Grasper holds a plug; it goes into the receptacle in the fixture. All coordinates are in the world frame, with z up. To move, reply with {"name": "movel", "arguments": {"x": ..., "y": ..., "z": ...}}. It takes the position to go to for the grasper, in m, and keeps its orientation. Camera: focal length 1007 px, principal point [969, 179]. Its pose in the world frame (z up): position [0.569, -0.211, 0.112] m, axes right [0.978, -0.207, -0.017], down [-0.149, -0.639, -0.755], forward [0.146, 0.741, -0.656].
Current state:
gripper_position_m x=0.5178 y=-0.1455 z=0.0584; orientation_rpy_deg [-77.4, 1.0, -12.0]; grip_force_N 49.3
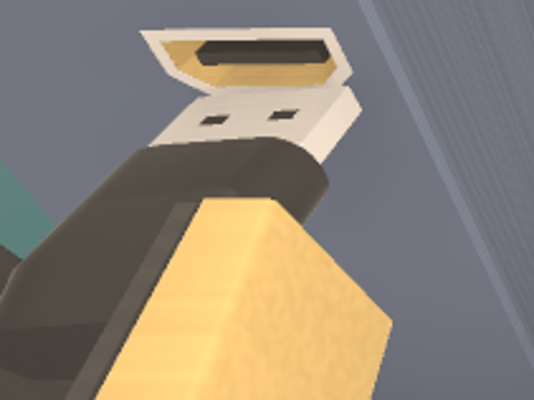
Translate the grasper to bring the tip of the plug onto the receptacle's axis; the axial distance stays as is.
{"name": "movel", "arguments": {"x": 0.5164, "y": -0.1452, "z": 0.0628}}
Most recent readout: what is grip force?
49.3 N
